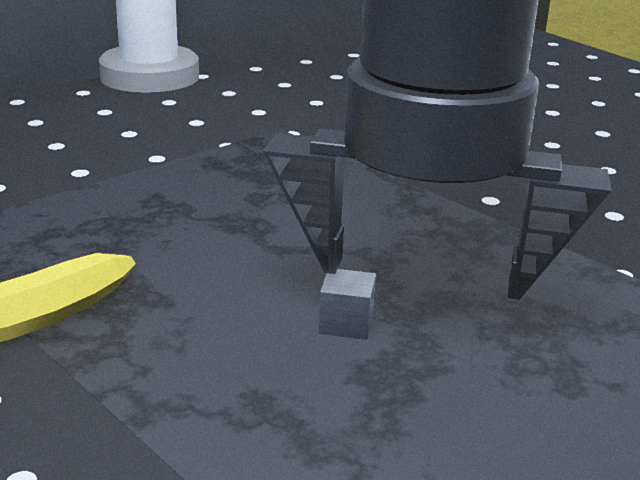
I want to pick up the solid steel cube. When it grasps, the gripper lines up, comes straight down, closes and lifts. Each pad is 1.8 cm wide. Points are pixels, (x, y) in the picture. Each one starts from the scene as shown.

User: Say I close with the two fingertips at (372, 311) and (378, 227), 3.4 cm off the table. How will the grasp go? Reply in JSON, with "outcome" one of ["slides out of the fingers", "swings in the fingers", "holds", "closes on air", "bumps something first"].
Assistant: {"outcome": "closes on air"}

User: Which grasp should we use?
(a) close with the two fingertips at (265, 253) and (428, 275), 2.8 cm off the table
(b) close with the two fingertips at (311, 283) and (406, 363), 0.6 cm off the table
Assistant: (b)

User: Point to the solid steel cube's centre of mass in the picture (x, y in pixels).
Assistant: (347, 303)
